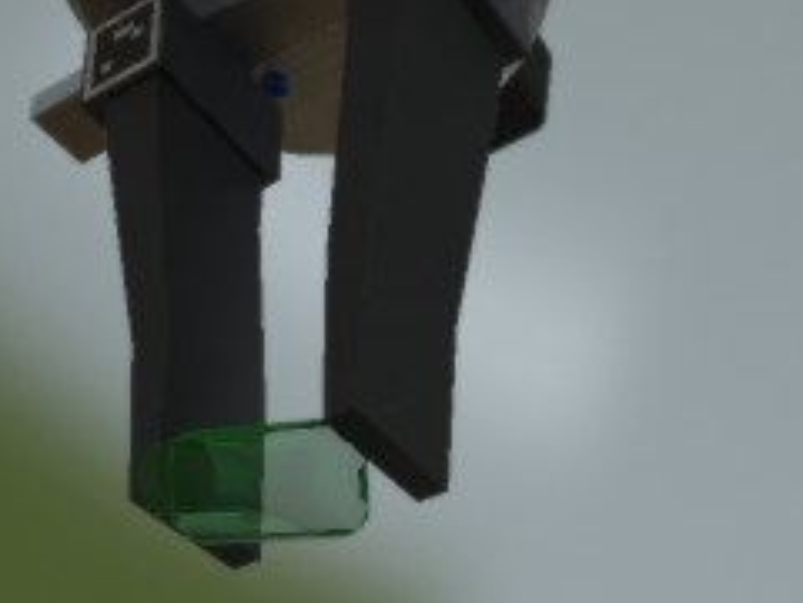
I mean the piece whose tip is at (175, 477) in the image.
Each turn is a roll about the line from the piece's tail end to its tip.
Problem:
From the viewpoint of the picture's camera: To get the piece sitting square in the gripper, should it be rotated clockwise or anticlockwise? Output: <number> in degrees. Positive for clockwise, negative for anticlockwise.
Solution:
-14

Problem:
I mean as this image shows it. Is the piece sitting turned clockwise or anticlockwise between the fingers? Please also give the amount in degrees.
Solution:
14° clockwise

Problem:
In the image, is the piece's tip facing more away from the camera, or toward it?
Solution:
toward

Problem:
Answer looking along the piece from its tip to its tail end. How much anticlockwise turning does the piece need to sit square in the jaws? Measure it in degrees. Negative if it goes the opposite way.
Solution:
14
